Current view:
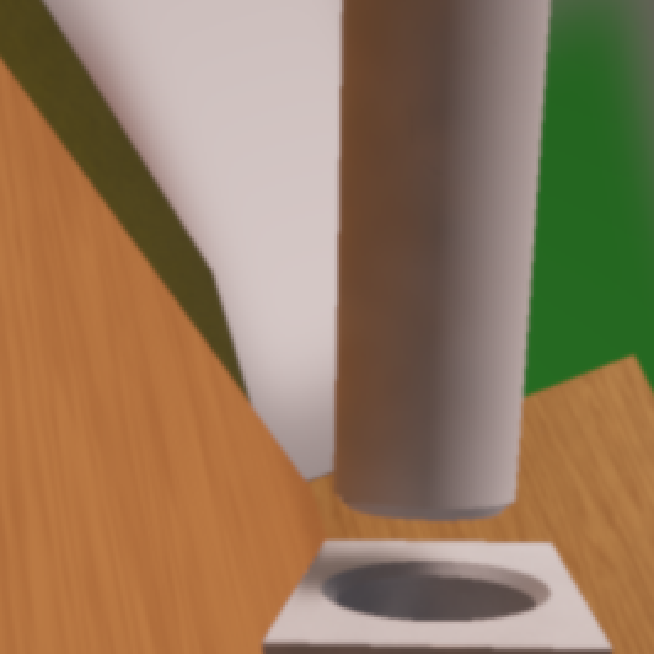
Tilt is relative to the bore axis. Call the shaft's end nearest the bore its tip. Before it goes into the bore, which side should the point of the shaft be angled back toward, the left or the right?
It should be angled back toward the right.
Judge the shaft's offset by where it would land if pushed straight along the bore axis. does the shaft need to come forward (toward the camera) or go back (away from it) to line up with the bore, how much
forward, 10.0 mm
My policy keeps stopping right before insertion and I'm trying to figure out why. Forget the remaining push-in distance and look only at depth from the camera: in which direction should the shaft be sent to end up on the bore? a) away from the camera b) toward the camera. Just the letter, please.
b
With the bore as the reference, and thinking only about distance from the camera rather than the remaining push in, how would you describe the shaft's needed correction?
Closer to the camera
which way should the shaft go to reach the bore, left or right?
right
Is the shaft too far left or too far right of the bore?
left
